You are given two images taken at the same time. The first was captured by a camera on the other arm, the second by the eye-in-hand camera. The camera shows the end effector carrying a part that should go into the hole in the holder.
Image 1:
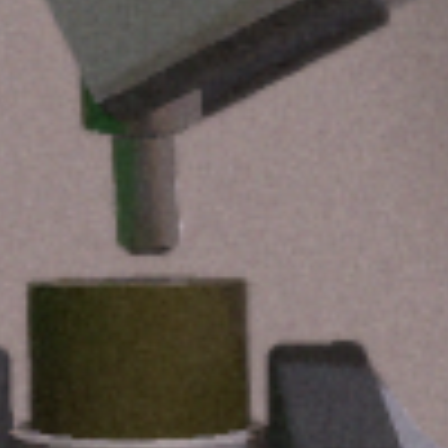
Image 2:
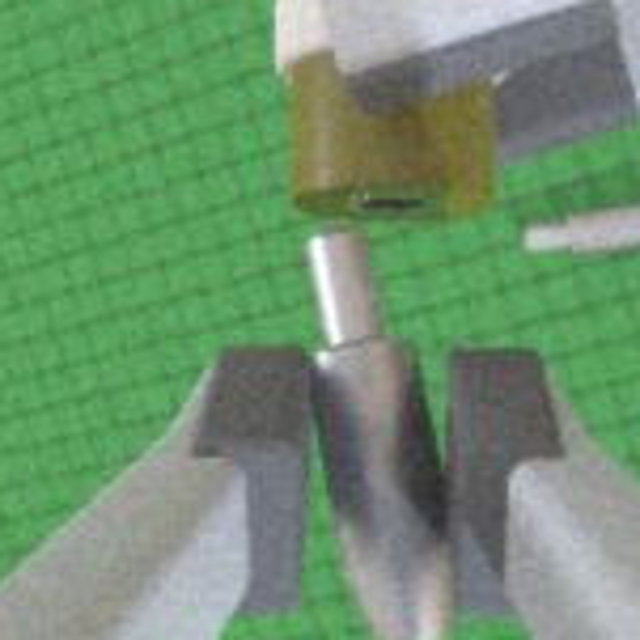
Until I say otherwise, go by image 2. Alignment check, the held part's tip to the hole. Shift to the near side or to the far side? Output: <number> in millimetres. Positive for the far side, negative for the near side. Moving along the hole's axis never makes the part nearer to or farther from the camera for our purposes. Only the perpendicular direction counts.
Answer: -0.1

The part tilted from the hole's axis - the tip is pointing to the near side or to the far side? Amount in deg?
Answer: 0°
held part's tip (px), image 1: (149, 250)
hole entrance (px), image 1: (138, 281)
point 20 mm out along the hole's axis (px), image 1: (135, 39)
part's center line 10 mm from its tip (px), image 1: (143, 135)
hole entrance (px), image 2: (392, 204)
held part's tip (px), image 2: (334, 230)
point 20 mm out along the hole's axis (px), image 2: (391, 429)
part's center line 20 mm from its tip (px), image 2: (379, 451)
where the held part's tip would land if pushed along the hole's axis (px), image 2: (334, 204)
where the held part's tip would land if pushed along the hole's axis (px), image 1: (149, 278)

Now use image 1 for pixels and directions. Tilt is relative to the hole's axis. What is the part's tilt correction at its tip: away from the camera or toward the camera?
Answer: The tip needs 12° toward the camera.

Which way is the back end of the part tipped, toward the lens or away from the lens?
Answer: Toward the lens
